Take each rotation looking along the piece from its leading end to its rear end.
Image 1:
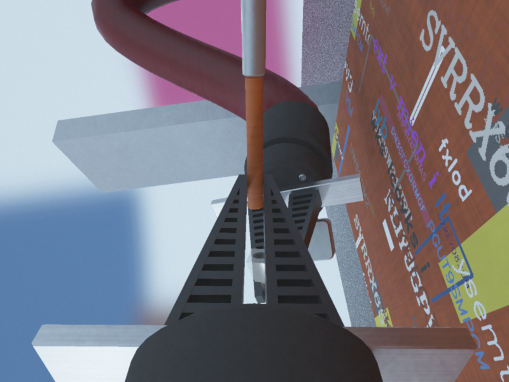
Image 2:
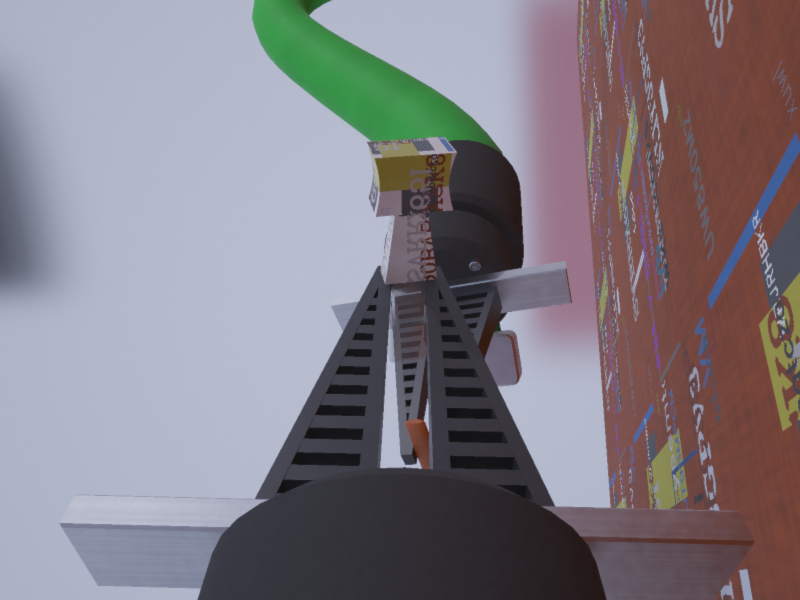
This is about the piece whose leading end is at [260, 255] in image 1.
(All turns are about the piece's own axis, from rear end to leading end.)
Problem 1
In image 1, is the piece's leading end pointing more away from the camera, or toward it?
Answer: Toward
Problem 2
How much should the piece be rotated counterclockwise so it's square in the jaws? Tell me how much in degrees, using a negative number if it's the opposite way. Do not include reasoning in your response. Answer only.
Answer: 13
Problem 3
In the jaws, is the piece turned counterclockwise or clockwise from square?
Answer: Clockwise
